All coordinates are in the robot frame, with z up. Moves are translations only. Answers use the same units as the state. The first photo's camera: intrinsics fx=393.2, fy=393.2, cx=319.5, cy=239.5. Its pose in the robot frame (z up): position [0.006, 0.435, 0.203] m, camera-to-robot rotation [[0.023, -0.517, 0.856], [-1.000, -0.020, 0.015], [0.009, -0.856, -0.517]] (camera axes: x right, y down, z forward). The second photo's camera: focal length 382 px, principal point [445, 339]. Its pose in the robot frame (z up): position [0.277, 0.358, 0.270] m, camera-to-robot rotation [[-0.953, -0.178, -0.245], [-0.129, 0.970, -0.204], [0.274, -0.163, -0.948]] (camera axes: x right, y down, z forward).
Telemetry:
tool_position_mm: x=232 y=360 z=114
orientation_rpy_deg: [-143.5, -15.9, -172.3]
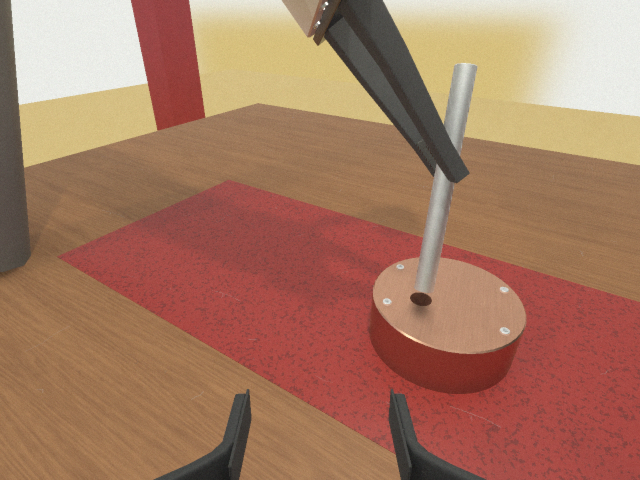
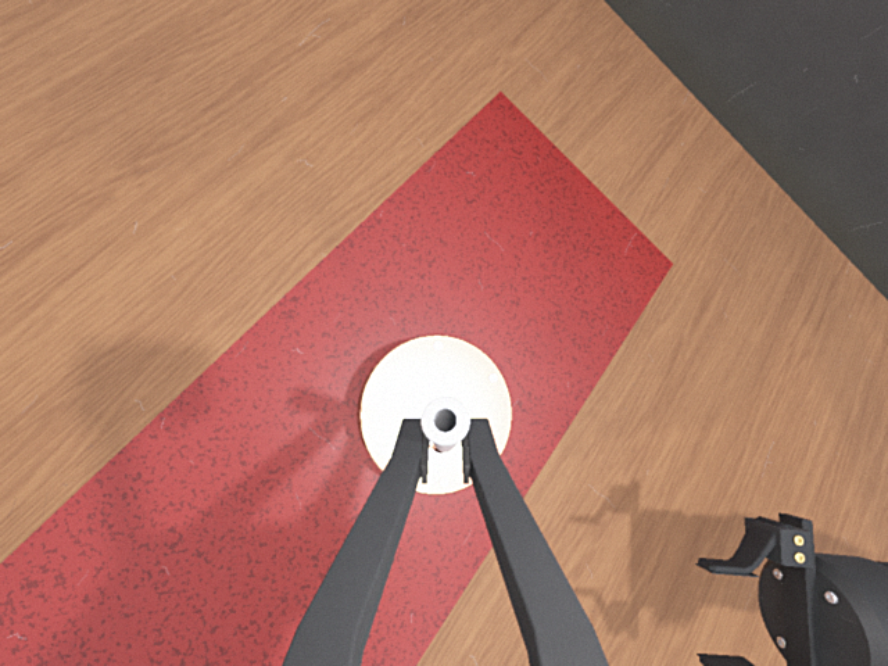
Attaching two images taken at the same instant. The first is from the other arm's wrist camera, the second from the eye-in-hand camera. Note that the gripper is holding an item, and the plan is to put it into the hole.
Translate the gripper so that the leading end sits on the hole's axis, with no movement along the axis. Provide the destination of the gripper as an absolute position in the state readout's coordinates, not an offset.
x=232 y=361 z=114
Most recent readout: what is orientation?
[-143.5, -15.9, -172.3]
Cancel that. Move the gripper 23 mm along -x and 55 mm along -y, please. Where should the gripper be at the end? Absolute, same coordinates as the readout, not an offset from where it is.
x=209 y=305 z=114
